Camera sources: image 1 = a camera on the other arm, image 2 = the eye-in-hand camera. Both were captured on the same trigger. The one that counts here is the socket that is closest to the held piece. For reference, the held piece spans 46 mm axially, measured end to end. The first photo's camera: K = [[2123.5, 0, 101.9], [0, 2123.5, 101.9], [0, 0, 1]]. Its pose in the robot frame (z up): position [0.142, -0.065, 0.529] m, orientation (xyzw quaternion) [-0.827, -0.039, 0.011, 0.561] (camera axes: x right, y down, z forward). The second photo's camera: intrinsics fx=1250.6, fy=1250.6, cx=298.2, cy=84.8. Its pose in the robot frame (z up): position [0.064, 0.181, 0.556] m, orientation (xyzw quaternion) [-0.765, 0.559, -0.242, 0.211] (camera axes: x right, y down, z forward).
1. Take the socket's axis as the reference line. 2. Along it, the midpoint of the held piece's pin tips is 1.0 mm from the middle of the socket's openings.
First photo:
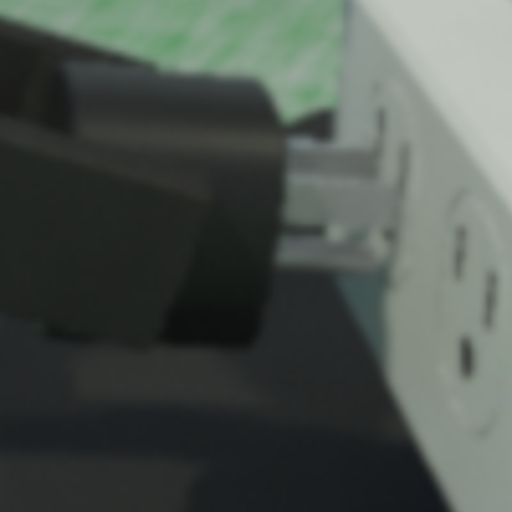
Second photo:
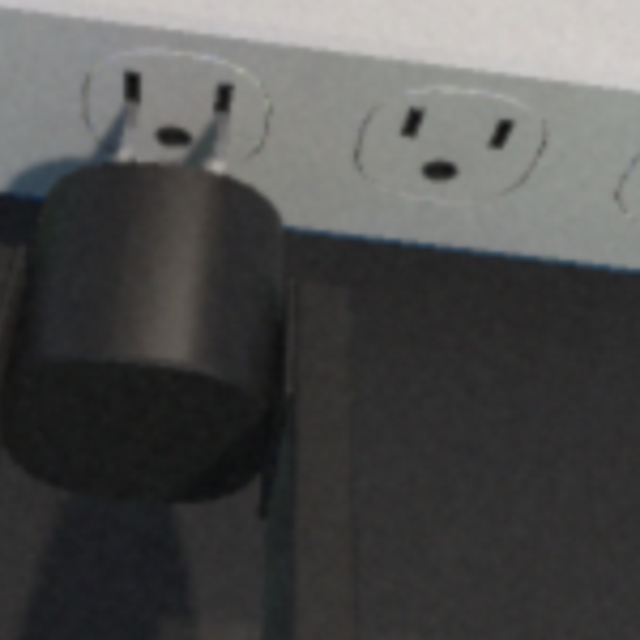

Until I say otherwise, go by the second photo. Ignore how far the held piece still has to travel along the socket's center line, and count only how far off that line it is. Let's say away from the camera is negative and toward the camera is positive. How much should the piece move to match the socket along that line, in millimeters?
+5.7 mm
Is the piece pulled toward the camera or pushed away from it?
pushed
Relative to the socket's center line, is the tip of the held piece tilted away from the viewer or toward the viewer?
away
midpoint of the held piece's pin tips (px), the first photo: (379, 221)
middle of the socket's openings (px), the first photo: (389, 182)
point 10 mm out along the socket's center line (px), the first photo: (318, 184)
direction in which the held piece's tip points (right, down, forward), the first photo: [0.98, 0.07, 0.17]
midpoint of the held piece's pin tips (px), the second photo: (176, 142)
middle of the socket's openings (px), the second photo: (175, 114)
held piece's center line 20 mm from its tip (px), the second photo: (160, 256)
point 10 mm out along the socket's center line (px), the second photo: (167, 173)
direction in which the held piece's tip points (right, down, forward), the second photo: [0.04, -0.73, 0.68]
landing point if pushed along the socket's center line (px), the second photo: (177, 136)
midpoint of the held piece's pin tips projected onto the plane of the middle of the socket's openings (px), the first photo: (387, 220)
